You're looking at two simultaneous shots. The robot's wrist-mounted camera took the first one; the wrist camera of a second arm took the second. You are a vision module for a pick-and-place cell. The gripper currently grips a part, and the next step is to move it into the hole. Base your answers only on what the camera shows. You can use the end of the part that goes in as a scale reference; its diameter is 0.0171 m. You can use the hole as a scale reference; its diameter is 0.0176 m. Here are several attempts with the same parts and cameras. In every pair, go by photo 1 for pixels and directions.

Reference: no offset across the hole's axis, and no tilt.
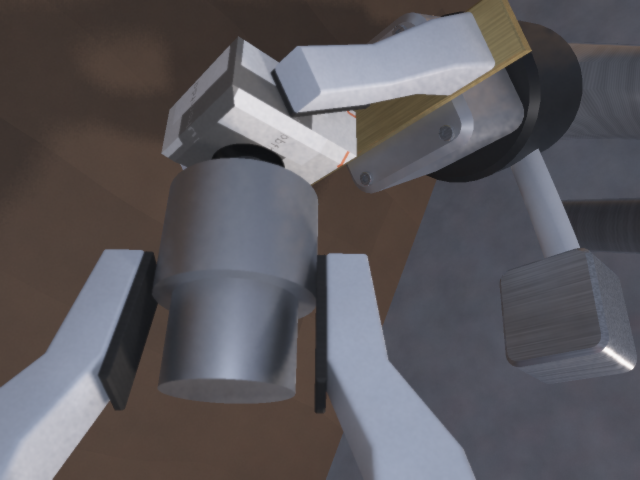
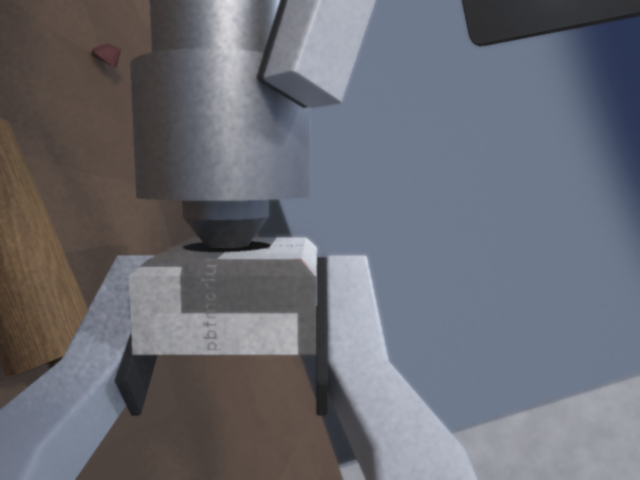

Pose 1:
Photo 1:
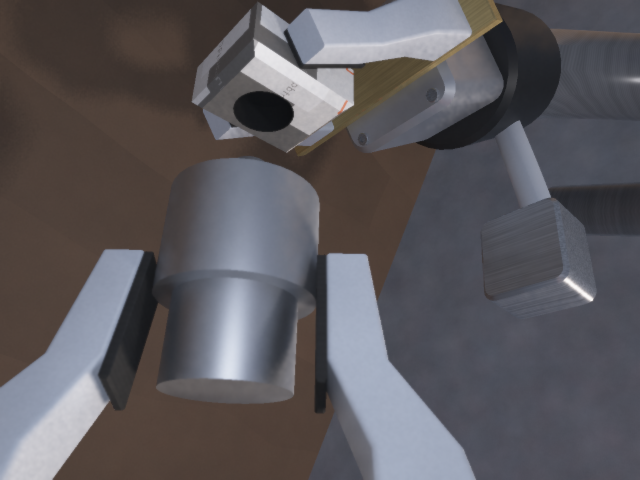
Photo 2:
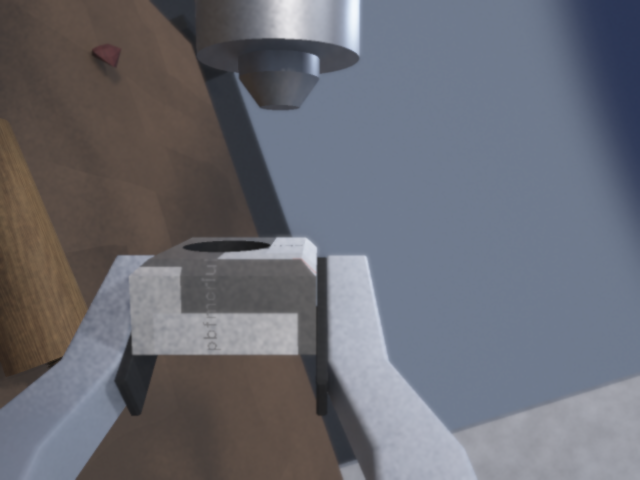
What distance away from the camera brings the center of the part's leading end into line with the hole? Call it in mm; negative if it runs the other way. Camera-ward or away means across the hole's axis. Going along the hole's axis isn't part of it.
13.4
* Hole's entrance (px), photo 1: (263, 112)

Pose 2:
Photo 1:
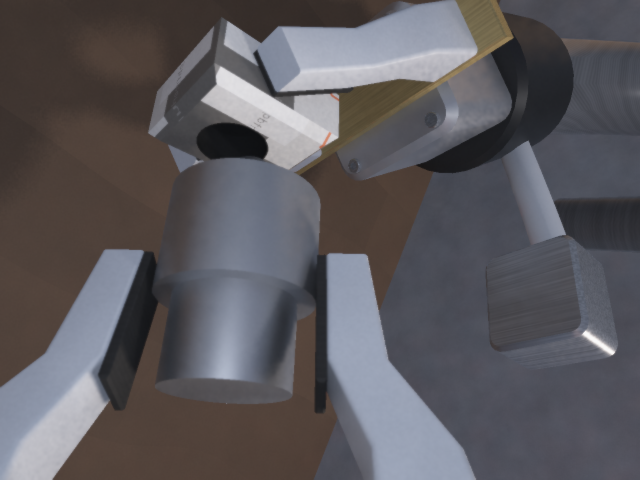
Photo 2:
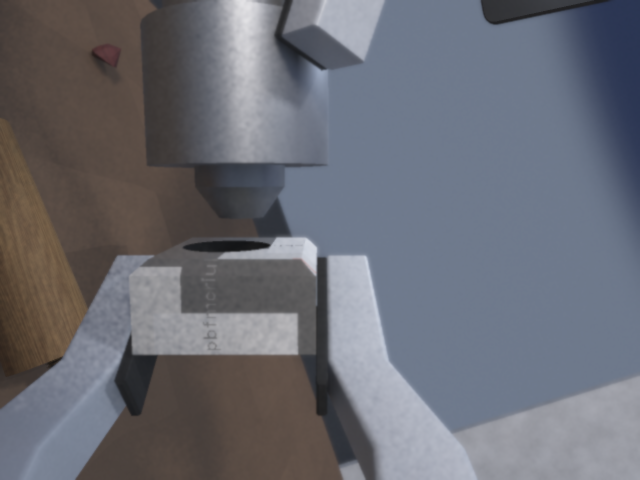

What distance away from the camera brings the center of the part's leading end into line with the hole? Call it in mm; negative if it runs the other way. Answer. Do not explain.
1.2
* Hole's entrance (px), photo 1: (232, 146)

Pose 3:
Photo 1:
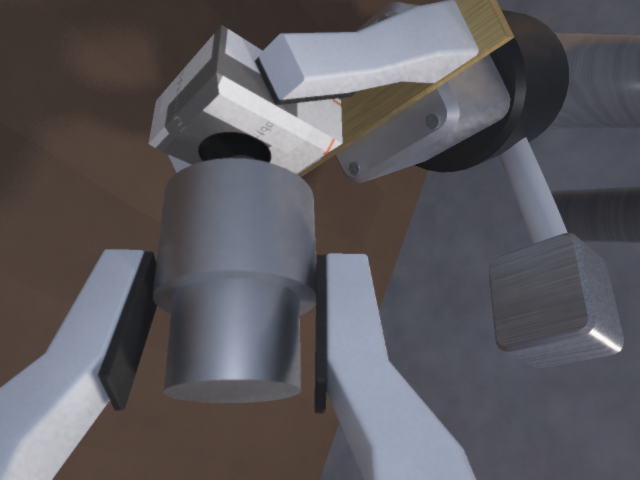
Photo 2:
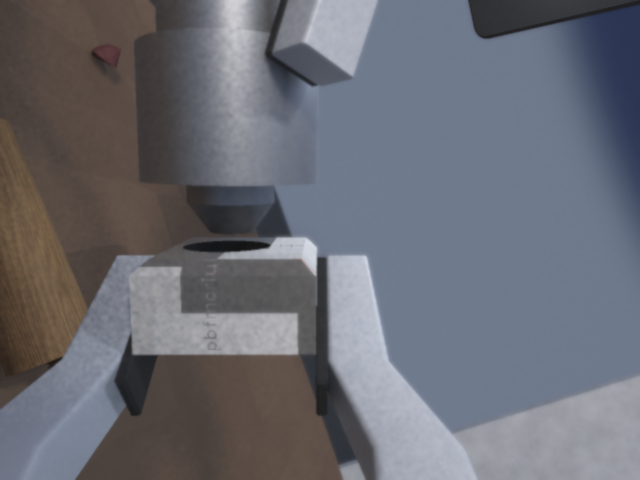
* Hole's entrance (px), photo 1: (235, 154)

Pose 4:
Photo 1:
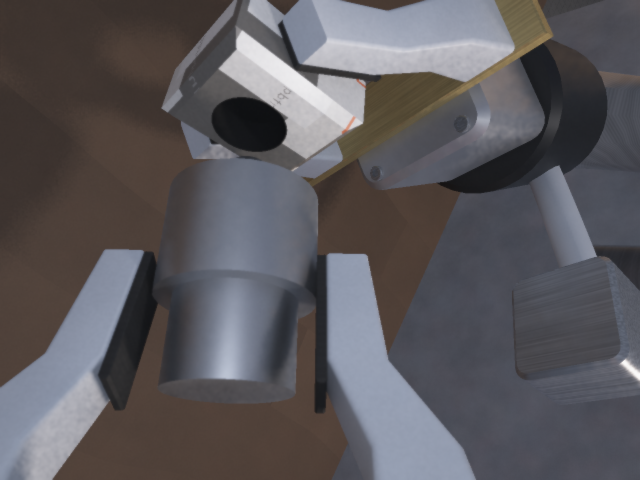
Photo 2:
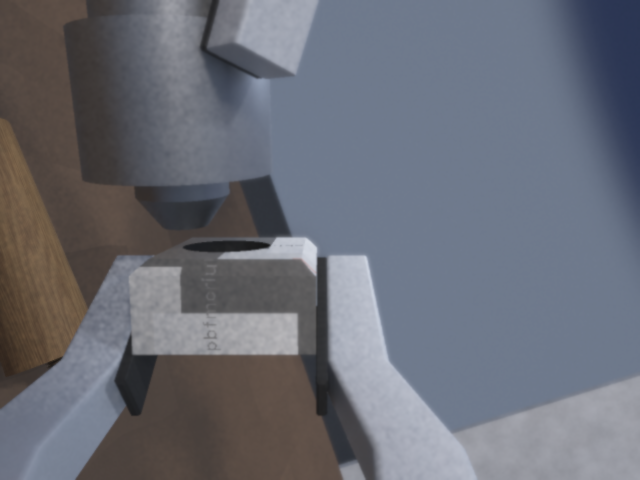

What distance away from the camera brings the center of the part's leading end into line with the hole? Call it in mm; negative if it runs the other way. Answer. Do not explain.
-8.6
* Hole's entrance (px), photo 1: (249, 126)

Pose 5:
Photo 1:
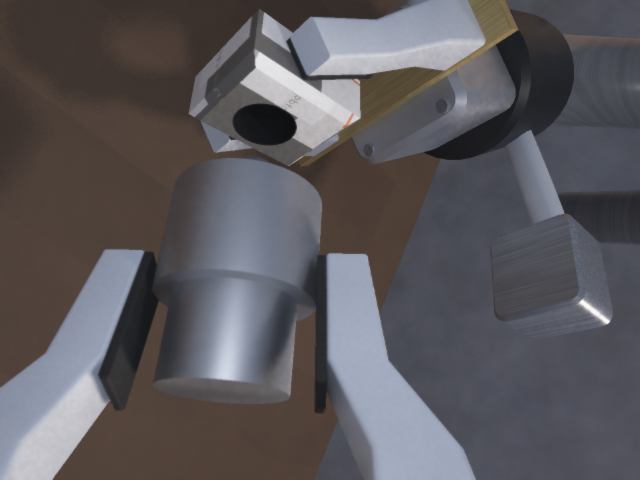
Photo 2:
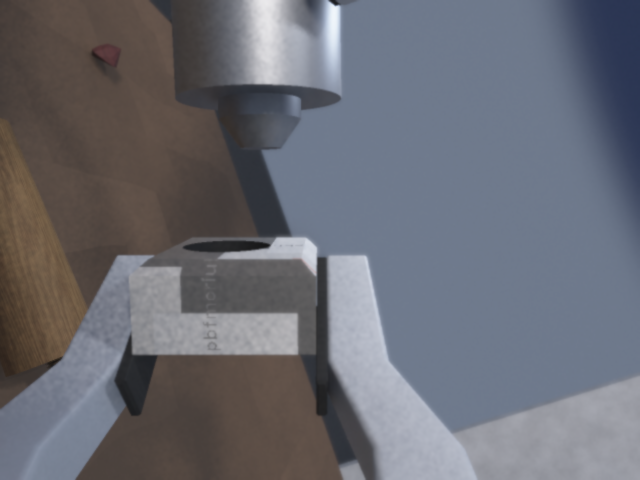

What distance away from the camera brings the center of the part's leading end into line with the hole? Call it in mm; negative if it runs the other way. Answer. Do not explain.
8.7
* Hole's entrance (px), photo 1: (264, 125)
